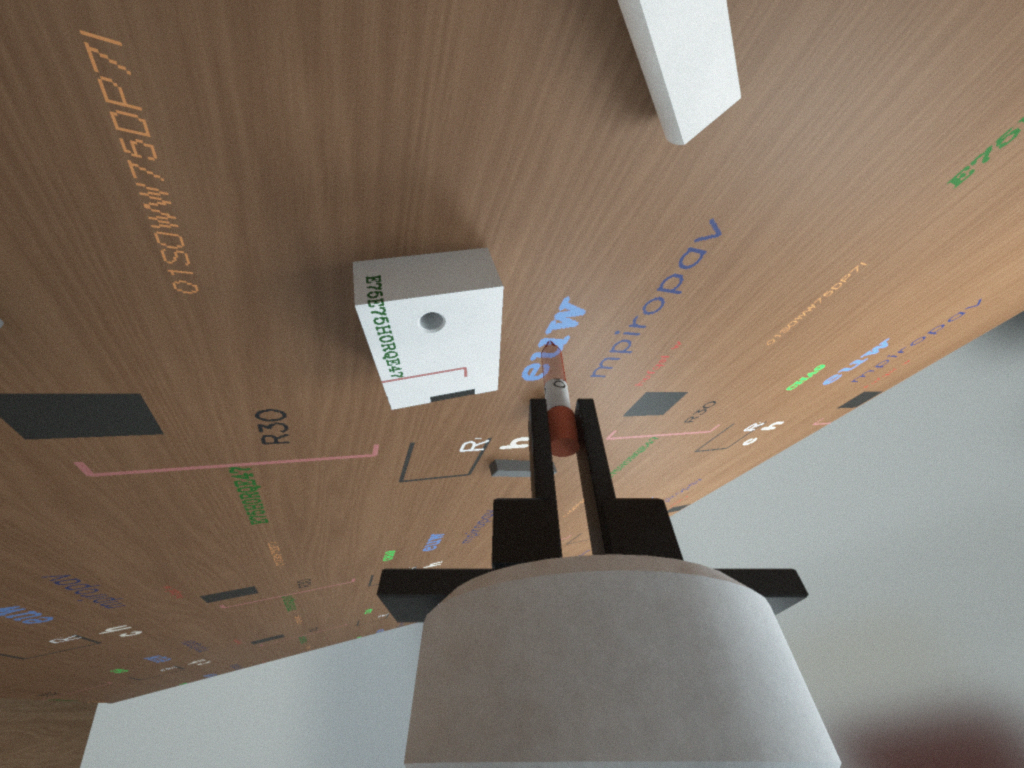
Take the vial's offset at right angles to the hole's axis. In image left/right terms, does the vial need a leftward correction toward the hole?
Yes
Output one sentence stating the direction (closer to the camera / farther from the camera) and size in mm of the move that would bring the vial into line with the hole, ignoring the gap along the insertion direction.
Move it 14.5 mm closer to the camera.
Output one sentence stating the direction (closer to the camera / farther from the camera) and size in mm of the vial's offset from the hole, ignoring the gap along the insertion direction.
The vial is 14.5 mm farther from the camera.
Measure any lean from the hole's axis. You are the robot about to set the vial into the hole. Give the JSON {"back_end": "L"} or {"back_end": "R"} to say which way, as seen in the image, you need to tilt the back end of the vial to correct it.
{"back_end": "R"}
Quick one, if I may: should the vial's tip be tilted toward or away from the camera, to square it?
Toward
